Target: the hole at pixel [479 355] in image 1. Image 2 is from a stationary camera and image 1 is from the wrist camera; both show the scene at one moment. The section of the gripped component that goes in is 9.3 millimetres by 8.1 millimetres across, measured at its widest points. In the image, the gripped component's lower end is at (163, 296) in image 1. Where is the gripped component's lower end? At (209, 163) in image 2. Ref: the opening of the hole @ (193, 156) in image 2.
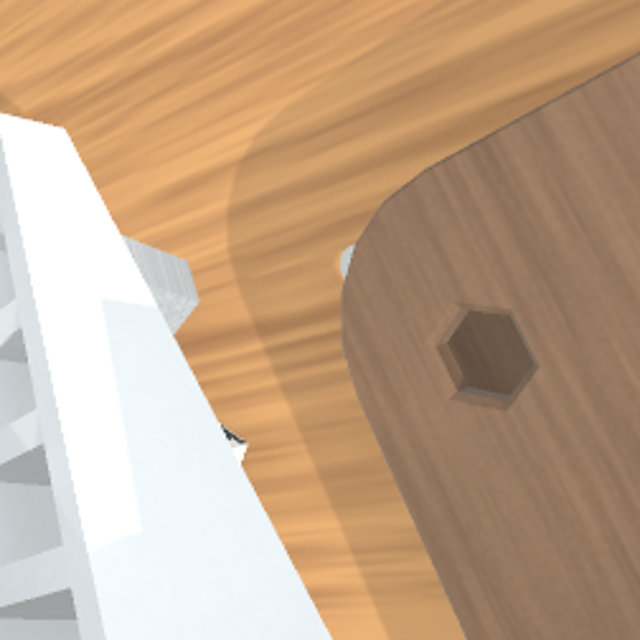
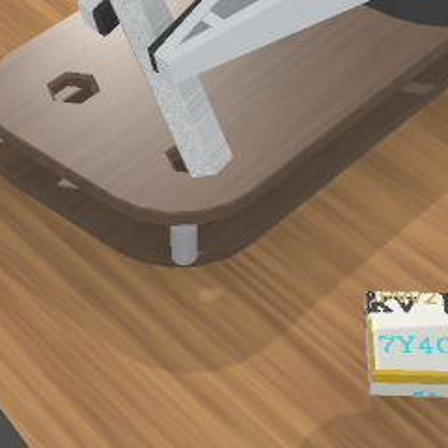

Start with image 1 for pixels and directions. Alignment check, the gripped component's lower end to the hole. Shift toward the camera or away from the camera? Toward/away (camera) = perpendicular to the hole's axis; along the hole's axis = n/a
toward
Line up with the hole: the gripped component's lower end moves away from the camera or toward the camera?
toward
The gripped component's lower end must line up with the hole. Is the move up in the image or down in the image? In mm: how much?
down, 13 mm
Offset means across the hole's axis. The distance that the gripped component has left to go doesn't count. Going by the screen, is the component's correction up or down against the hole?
The correction is down on the screen.
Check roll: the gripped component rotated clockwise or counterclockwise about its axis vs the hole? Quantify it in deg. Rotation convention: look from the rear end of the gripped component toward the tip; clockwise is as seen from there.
0°
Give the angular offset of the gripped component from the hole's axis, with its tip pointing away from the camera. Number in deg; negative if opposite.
15
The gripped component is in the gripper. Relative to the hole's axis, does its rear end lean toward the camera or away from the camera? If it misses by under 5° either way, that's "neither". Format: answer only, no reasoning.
toward
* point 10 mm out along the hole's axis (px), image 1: (429, 371)
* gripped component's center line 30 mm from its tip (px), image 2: (150, 29)
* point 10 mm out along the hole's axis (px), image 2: (193, 117)
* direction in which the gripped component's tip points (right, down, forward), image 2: [0.37, 0.75, 0.55]
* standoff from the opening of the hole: 20 mm
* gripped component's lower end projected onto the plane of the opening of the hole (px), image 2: (209, 242)
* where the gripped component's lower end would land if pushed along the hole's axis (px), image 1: (273, 277)
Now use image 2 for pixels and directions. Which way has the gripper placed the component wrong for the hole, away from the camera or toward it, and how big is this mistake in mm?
Toward the camera, 25 mm.
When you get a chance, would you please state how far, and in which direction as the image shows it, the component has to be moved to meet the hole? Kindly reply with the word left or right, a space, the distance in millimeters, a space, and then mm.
left 3 mm
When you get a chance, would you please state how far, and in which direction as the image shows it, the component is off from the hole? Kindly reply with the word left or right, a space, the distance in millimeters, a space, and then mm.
right 3 mm
